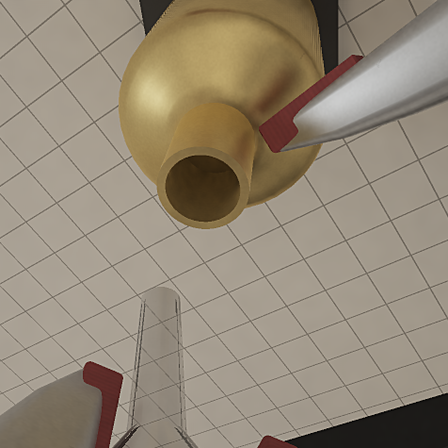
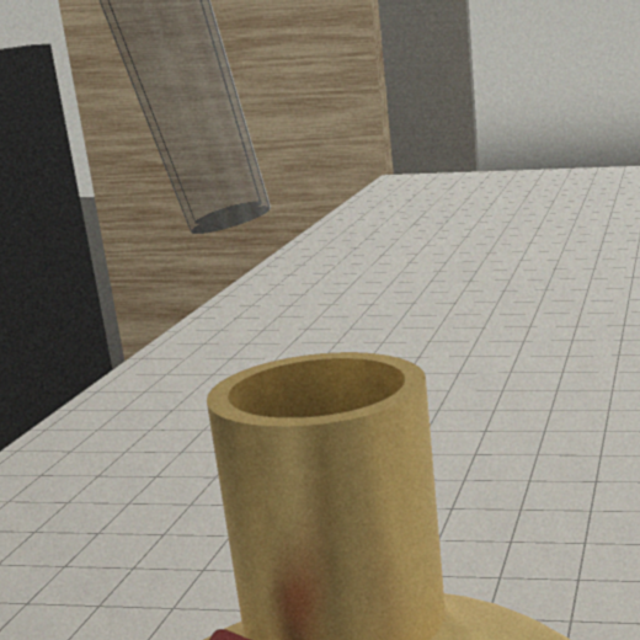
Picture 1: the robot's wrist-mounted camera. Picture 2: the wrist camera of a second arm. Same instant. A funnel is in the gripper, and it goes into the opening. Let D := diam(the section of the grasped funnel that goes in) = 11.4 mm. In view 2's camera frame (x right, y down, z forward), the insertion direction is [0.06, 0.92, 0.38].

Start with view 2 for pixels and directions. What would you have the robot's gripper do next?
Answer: Tilt the funnel's back end 11° right, pivoting on its tip. Shift the funnel 6.4 mm right and 23.4 mm to the near side. Then push it straight in.
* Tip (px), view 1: (160, 300)
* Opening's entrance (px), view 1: (202, 189)
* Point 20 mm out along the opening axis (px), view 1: (189, 239)
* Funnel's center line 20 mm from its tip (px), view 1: (158, 371)
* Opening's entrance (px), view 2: (317, 386)
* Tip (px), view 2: (230, 219)
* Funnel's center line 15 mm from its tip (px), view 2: (183, 81)
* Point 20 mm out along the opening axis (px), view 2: (291, 175)
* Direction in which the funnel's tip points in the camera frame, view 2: [0.24, 0.88, 0.40]
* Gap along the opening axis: 12.3 mm
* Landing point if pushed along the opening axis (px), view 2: (246, 328)
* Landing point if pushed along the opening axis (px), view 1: (169, 269)
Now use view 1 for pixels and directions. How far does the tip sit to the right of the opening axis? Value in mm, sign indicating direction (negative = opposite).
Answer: -2.5
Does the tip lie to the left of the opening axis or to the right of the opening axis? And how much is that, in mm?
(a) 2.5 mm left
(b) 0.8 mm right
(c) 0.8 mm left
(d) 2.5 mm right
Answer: a
